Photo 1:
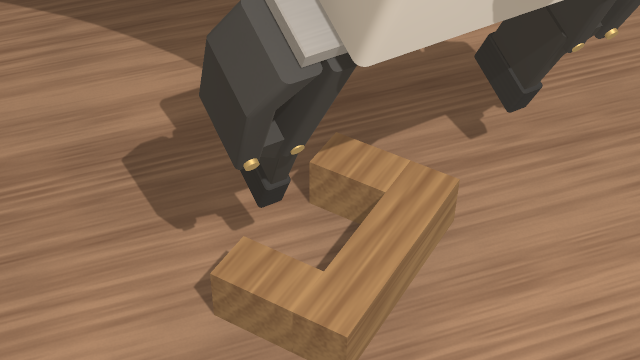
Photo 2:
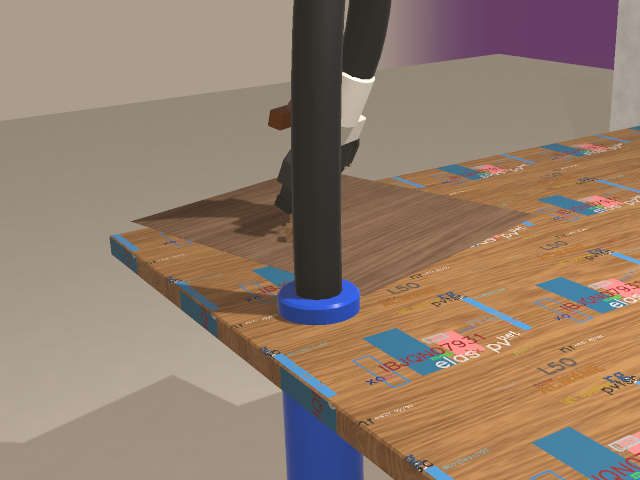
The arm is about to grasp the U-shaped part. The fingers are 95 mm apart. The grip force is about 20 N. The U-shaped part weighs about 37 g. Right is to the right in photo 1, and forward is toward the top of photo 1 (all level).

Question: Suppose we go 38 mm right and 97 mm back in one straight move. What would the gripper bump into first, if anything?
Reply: Nothing
